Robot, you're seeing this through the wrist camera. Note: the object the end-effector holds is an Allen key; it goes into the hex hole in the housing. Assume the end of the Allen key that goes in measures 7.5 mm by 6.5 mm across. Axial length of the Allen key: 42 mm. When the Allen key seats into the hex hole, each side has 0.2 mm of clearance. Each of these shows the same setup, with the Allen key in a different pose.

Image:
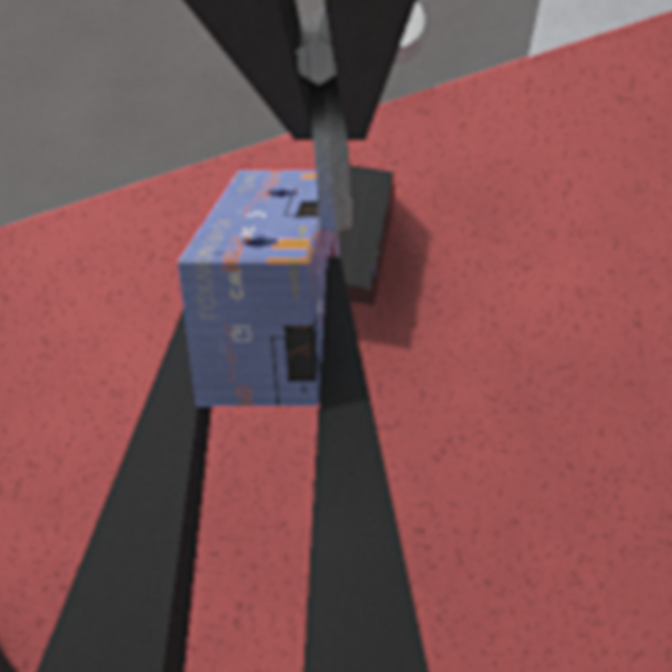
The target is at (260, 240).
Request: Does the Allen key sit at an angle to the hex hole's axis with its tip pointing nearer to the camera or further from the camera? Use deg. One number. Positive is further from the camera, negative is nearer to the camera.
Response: +10.7
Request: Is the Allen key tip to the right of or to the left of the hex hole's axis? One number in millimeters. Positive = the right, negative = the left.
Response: +15.8
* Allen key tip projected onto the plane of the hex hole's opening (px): (337, 239)

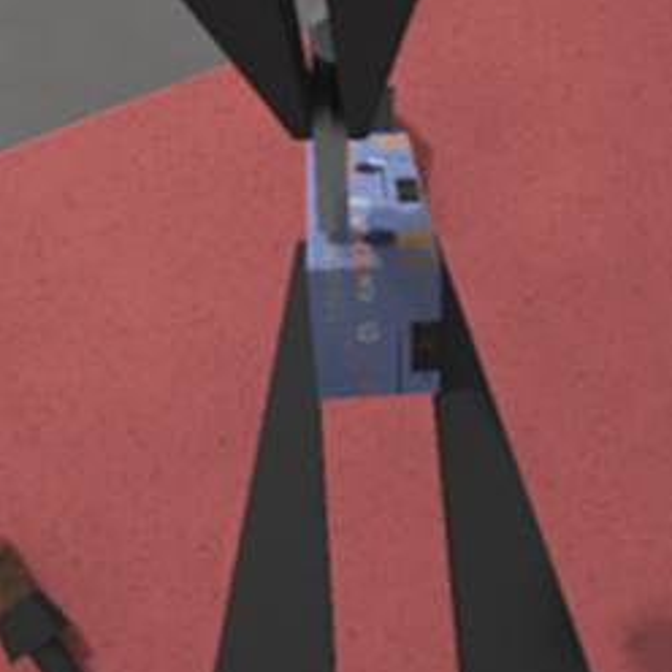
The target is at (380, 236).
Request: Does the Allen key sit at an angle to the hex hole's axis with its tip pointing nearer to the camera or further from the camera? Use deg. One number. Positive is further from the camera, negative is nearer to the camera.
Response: -7.2
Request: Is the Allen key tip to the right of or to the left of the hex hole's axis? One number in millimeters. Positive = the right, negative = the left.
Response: -9.5
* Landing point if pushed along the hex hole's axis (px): (333, 239)

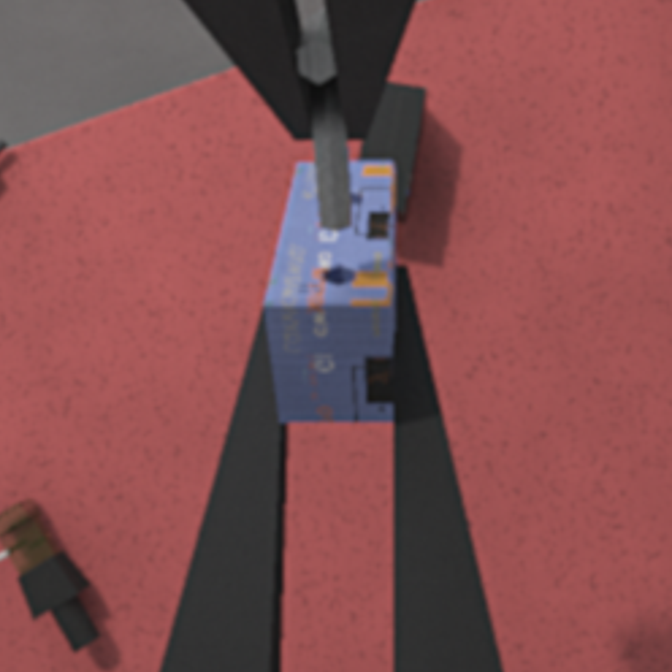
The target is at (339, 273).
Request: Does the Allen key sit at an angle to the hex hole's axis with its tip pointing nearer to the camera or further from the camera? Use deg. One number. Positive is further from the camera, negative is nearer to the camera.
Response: 0.0
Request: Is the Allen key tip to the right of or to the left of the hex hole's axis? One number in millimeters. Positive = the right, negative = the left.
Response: 0.0
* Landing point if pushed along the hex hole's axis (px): (339, 273)

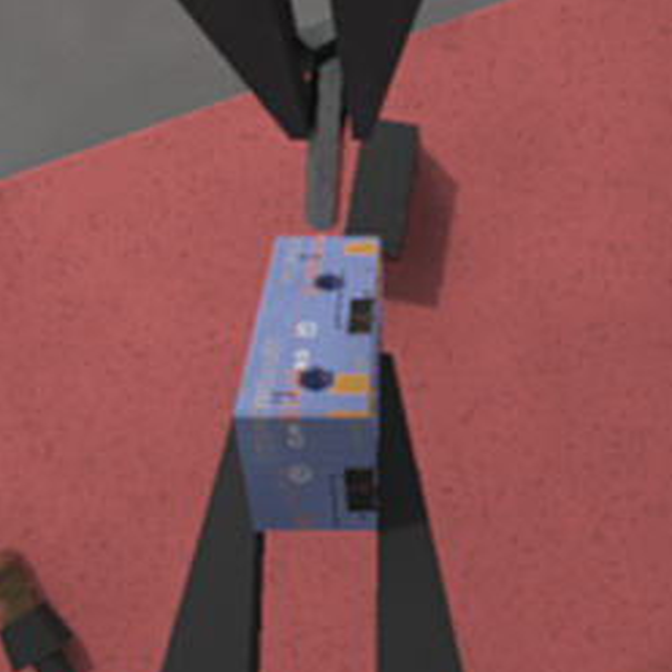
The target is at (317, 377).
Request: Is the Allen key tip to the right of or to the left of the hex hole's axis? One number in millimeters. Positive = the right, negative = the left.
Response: +3.5
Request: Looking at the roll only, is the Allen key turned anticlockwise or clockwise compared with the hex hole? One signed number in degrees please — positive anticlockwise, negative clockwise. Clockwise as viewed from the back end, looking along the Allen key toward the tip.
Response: -22.7
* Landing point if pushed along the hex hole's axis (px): (327, 306)

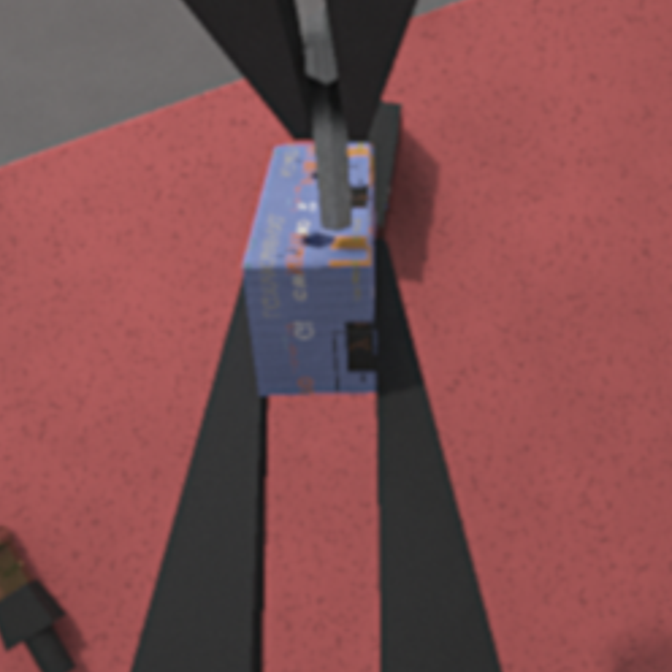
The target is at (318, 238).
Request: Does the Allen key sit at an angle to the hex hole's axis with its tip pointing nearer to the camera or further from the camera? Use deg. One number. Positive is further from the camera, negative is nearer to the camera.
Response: +3.5
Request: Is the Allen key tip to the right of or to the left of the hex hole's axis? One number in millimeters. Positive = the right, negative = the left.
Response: +3.9
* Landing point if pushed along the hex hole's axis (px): (337, 246)

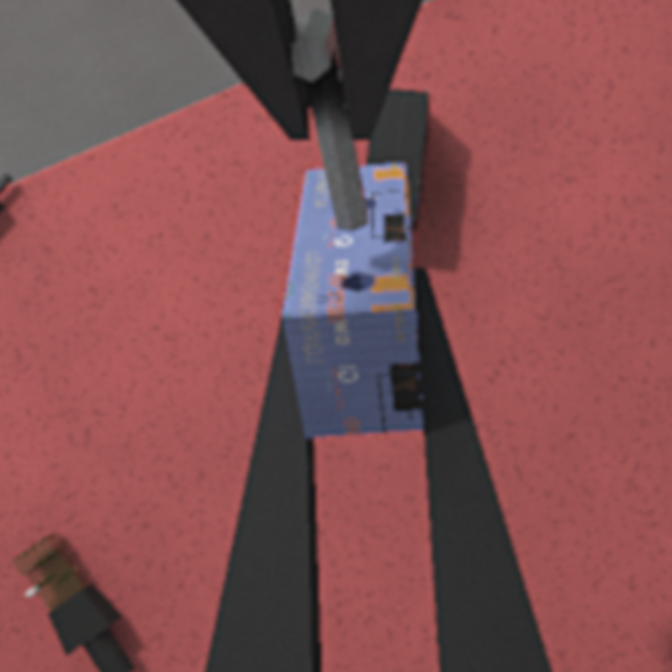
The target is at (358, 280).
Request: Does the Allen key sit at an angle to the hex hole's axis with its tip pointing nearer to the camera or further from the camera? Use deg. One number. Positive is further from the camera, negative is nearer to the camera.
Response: -1.4
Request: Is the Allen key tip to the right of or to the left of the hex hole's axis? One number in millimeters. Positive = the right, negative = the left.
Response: +0.4
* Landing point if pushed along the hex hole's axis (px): (358, 266)

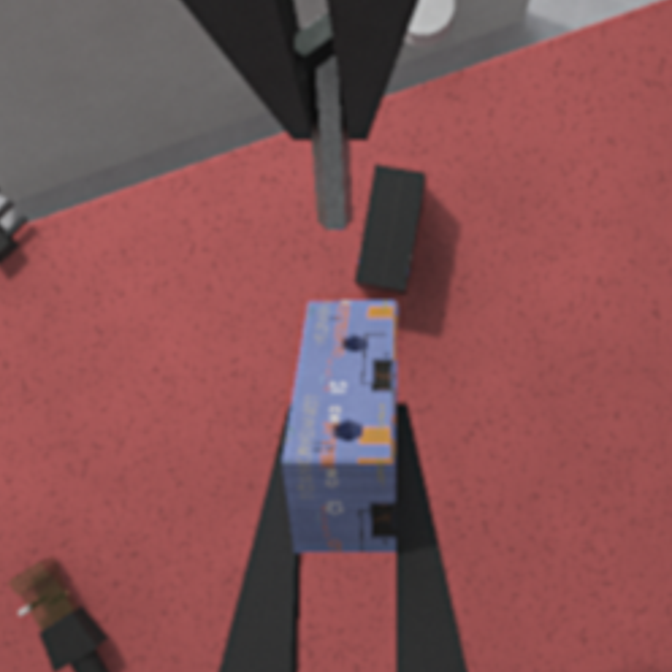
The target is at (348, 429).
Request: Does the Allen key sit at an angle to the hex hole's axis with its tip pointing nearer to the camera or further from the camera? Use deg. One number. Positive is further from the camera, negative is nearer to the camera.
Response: +2.0
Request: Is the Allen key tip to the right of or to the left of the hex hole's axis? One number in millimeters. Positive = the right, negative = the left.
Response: +0.2
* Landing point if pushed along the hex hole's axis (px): (348, 418)

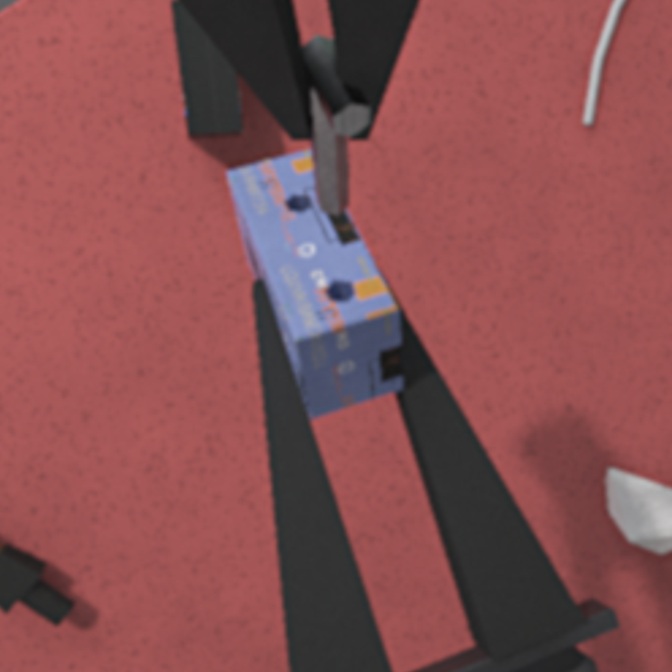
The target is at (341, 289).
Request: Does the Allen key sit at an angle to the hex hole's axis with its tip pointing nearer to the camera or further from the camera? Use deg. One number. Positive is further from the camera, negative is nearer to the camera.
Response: +10.9
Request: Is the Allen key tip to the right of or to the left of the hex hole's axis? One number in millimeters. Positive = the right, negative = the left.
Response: +0.5
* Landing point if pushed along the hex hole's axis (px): (344, 297)
